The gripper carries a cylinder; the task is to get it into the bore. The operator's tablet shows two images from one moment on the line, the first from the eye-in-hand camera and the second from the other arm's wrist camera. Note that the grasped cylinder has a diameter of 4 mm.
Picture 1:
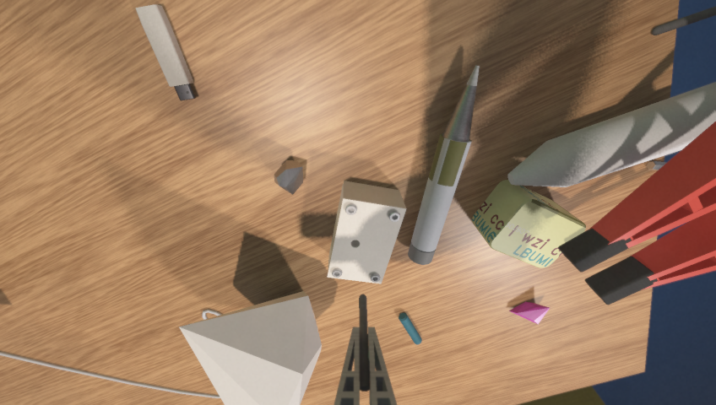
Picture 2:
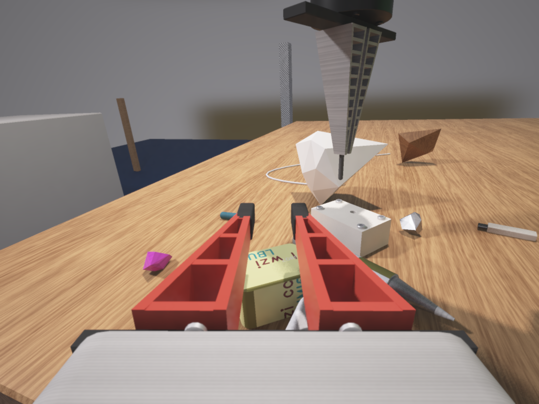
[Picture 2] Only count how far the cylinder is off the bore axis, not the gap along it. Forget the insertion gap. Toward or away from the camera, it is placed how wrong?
Too far away from the camera

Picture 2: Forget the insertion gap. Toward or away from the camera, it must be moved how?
Toward the camera

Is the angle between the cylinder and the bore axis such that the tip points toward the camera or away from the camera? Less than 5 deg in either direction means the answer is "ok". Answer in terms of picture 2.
ok

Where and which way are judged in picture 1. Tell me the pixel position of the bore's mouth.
(355, 243)

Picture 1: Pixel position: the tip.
(362, 295)

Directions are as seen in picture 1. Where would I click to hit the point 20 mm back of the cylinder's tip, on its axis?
(363, 329)

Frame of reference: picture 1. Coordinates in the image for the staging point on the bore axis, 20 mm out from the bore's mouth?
(356, 267)

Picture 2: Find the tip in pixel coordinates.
(340, 180)

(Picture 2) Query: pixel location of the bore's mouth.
(353, 211)

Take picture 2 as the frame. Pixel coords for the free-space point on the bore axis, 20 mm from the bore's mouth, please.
(354, 190)

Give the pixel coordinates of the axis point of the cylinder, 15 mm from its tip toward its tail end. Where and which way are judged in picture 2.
(341, 162)

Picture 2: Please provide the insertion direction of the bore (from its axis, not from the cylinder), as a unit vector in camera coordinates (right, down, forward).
[0.05, 0.93, 0.38]

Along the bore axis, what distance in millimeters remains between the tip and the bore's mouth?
27.8 mm

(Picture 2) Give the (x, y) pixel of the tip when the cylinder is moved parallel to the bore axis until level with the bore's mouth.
(338, 209)

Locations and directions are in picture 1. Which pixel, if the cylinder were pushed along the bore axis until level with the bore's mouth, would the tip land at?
(360, 259)

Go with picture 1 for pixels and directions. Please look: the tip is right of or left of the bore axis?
right
